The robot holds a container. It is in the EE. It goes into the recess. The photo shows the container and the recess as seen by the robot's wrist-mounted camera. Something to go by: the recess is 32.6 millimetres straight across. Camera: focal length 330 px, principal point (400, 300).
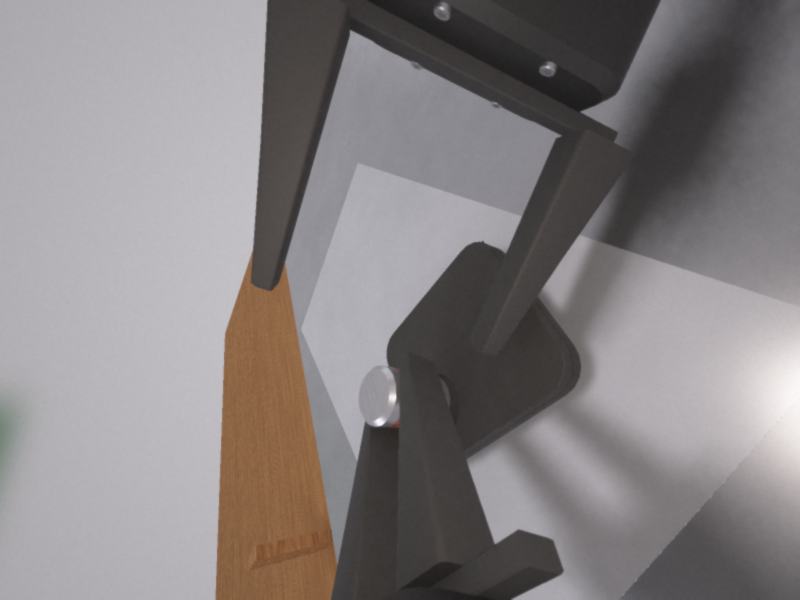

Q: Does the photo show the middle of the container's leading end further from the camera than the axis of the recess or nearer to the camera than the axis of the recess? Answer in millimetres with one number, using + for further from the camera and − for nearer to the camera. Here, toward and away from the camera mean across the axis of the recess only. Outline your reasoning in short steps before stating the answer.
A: Leading end at (432, 401), recess at (437, 404)
Gap along the axis ≈ 7.9 mm
Pushed straight in, it lands at (443, 401)
Its miss has a component of 6.4 px nearer to the camera
Scale that way ≈ 1.27 px/mm
Offset = 6.4 / 1.27 = 5.0 mm
Answer: -5.0
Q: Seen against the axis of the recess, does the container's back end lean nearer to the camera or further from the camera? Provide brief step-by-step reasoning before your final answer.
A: If it were straight, the container would be seen about 49° from end-on
It's seen about 43° from end-on
Its back end leans 49 - 43 = 6° nearer to the camera, so its leading end points further from the camera
Answer: nearer
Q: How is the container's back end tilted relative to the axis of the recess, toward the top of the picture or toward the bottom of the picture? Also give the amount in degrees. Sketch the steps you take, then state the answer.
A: Leading end at (432, 401)
30 mm back along its center line: (388, 396)
If it were straight, that would be at (384, 401)
The difference has a component of 5.4 px toward the top of the picture
At about 2.25 px/mm, that's 5.4 / 2.25 = 2.4 mm
Its back end leans asin(2.4 / 30) = 5° that way, so its leading end points toward the bottom of the picture
Answer: up, 5 degrees
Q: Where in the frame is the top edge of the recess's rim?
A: (436, 373)
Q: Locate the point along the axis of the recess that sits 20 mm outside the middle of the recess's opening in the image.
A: (408, 404)
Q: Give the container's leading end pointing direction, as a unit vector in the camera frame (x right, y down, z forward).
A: [0.74, 0.27, 0.61]
